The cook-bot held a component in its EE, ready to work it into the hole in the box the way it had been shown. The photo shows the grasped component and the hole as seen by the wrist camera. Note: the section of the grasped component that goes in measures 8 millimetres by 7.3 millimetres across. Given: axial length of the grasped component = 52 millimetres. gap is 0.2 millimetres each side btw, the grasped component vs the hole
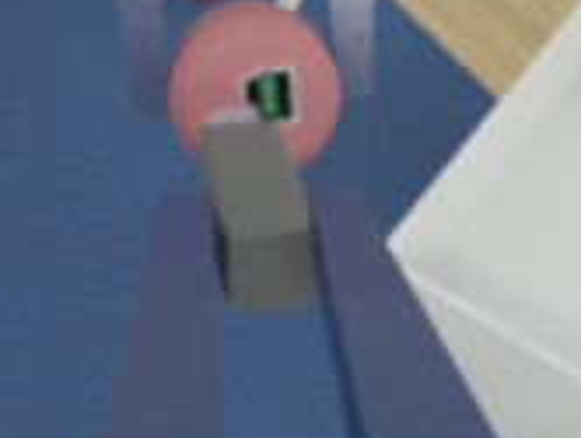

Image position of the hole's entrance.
(268, 97)
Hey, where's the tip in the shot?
(231, 131)
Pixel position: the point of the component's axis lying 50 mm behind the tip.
(270, 264)
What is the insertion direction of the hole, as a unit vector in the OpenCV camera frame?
[-0.02, -0.25, 0.97]
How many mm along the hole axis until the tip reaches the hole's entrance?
Hard to tell when looking along the axis: about 1 to 23 mm. A side view would help.
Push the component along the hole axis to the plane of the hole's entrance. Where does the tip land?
(229, 111)
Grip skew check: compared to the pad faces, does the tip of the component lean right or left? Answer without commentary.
Left
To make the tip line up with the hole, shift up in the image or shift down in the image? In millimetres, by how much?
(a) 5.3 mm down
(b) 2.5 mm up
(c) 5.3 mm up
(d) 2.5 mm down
b
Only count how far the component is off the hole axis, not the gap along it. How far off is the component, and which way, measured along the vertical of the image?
2.5 mm toward the bottom
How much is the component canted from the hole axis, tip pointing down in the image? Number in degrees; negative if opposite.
-4
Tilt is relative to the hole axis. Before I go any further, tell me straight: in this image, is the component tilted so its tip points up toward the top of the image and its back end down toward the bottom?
Yes
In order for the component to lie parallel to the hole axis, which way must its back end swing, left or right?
Left
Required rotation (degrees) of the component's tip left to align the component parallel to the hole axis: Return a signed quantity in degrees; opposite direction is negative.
-4
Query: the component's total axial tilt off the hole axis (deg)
5°
